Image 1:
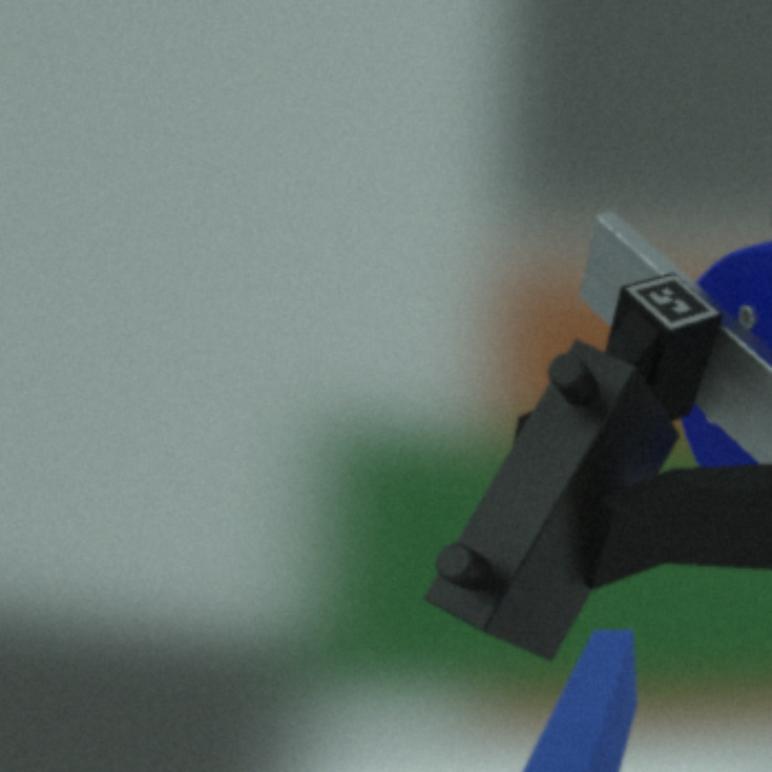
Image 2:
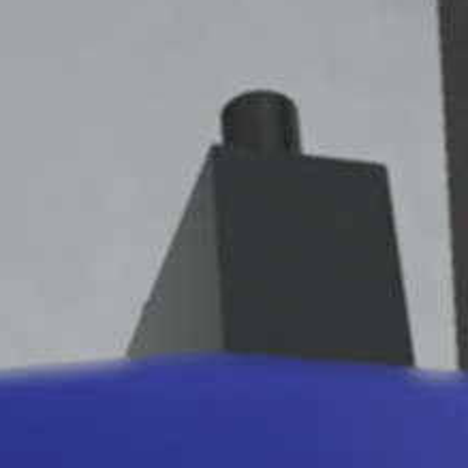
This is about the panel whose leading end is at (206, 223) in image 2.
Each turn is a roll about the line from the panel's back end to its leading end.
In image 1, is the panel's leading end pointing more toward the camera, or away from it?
Toward
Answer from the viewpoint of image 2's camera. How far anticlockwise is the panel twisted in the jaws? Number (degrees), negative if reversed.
-17
